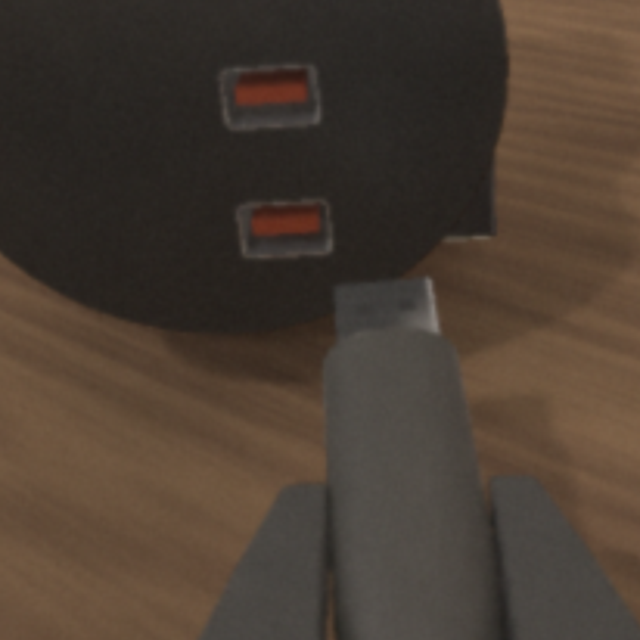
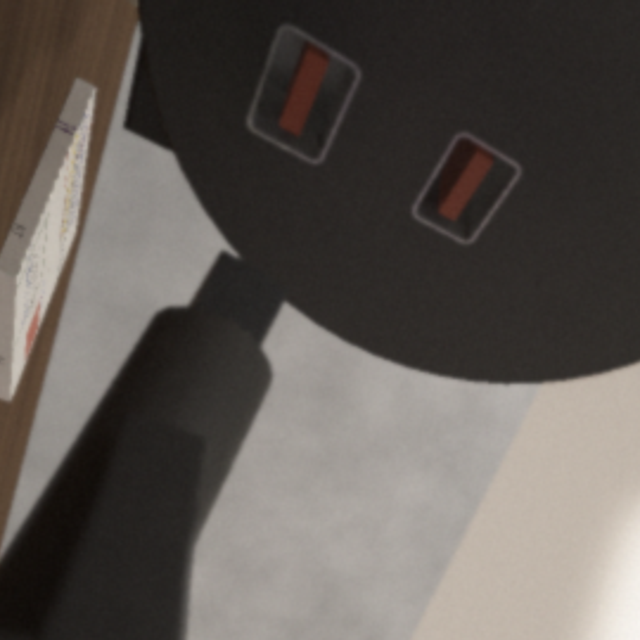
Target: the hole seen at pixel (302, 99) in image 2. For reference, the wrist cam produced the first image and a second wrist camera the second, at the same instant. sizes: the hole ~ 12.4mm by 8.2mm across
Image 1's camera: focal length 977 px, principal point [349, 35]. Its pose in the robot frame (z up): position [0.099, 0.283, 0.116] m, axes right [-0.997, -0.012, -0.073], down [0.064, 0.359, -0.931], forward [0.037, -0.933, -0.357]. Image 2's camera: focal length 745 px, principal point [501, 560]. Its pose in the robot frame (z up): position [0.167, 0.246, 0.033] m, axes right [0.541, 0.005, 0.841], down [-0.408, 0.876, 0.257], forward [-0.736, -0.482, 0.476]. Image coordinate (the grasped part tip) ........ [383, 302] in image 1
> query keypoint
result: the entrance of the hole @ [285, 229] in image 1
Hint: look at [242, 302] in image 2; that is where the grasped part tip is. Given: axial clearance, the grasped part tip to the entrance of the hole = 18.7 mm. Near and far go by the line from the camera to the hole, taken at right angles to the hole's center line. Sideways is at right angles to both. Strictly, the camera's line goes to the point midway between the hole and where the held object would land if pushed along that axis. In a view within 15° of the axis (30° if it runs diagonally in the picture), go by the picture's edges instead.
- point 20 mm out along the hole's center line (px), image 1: [273, 316]
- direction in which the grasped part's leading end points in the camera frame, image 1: [-0.06, -0.52, 0.85]
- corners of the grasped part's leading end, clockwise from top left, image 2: [222, 246], [291, 288], [259, 350], [195, 315]
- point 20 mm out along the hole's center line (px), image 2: [277, 217]
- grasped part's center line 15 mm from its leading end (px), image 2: [189, 398]
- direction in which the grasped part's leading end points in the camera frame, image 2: [0.18, -0.84, 0.52]
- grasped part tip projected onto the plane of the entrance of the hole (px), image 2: [266, 195]
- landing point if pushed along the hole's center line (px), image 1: [380, 222]

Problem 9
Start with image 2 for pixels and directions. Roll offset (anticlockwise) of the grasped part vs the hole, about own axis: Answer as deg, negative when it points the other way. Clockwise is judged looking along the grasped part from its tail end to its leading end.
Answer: 0

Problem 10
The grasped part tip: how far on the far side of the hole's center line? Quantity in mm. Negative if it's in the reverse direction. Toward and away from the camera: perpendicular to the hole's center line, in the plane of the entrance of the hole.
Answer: +13.7

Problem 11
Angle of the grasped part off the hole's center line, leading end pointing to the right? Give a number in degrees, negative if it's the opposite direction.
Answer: +11

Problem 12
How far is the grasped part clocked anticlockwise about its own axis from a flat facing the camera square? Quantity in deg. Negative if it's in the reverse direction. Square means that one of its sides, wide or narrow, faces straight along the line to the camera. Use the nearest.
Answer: +3

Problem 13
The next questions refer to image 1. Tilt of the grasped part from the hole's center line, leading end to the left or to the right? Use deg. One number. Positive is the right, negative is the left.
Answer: -4
